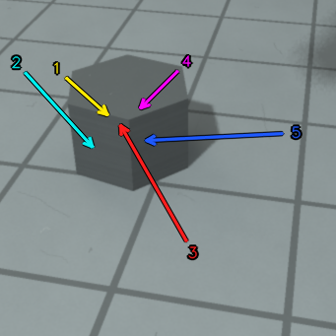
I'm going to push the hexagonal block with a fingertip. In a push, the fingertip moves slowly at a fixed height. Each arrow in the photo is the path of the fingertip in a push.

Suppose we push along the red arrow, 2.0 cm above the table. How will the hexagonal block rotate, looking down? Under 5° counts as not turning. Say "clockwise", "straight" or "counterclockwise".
clockwise
